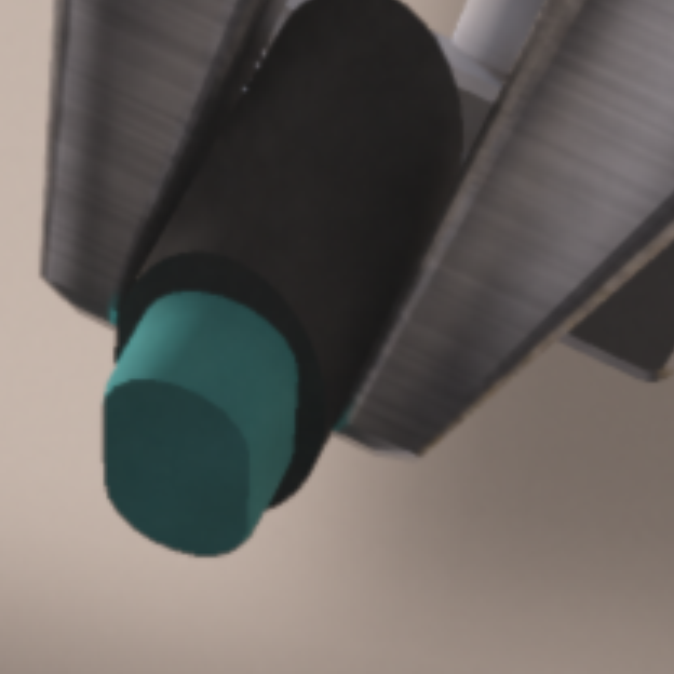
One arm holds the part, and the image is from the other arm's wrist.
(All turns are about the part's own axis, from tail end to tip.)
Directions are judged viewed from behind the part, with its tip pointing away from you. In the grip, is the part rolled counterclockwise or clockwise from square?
Clockwise

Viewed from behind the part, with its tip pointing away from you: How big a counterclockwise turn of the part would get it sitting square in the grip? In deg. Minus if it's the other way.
13

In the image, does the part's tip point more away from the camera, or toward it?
Toward
